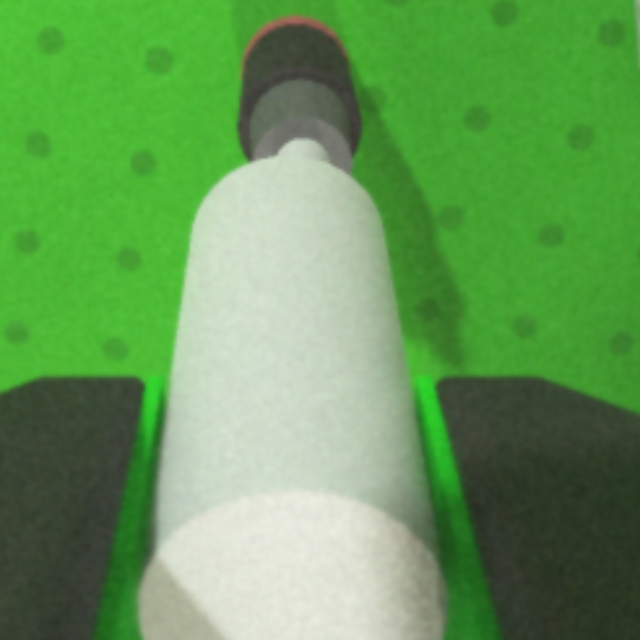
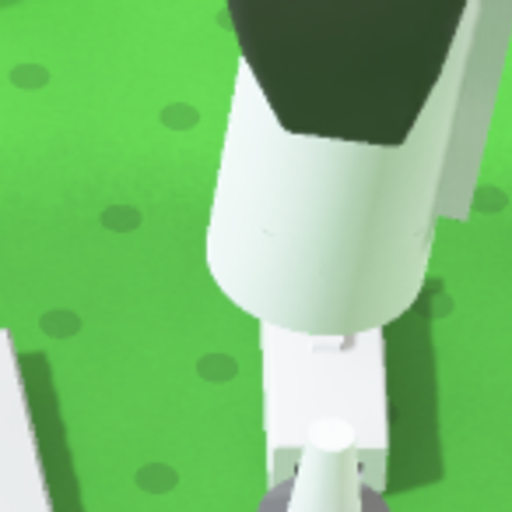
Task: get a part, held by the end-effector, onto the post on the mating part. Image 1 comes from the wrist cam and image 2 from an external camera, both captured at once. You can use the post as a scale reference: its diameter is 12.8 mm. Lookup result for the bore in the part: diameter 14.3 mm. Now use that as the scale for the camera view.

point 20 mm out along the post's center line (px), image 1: (310, 264)
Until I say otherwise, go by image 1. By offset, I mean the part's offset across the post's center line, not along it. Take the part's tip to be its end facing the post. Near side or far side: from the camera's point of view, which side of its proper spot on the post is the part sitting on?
Near side
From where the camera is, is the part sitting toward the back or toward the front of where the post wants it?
front
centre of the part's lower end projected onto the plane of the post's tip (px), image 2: (300, 447)
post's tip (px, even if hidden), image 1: (304, 193)
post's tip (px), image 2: (331, 434)
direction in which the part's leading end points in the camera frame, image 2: [-0.06, 0.62, 0.78]
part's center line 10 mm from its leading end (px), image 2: (334, 167)
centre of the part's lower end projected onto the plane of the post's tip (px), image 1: (285, 173)
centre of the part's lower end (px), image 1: (287, 243)
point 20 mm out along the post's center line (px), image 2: (346, 252)
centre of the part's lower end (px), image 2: (314, 260)
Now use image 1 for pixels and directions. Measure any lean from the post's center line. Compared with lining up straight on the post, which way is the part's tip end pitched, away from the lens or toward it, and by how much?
Toward the lens, 5°
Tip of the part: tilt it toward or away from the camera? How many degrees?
Away, 5°
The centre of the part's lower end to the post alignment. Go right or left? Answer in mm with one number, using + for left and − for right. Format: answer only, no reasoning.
-1.9
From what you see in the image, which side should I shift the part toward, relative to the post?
The right
